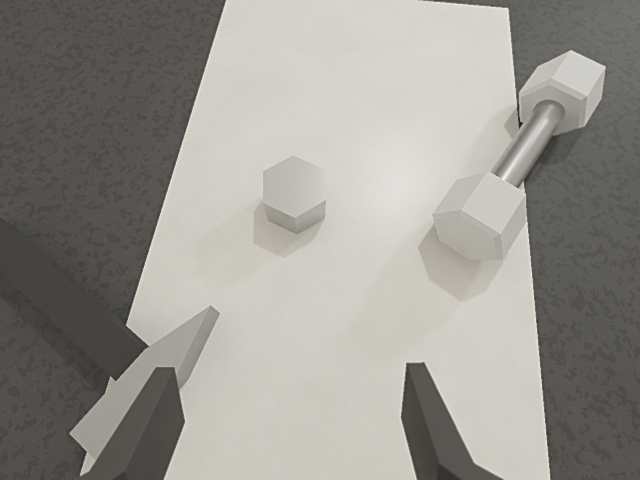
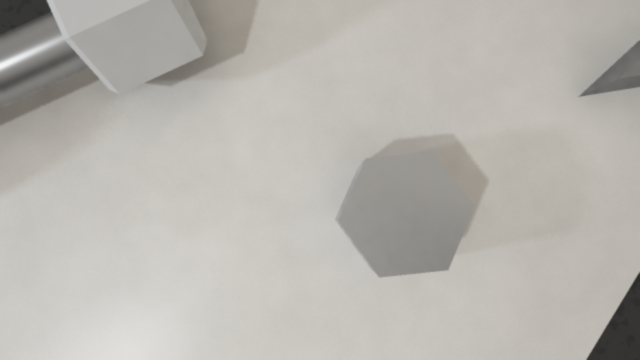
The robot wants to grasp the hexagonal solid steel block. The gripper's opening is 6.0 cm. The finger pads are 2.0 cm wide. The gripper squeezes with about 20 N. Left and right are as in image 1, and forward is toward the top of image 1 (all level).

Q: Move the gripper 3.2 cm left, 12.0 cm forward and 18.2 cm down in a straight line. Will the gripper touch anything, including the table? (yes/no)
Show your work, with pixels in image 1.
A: Path of the gripper's tip: (292, 393) to (270, 236)
Height above the table: 16.7 cm to -1.4 cm
After 19.5 cm, a finger hits the table at (311, 254).
Answer: yes
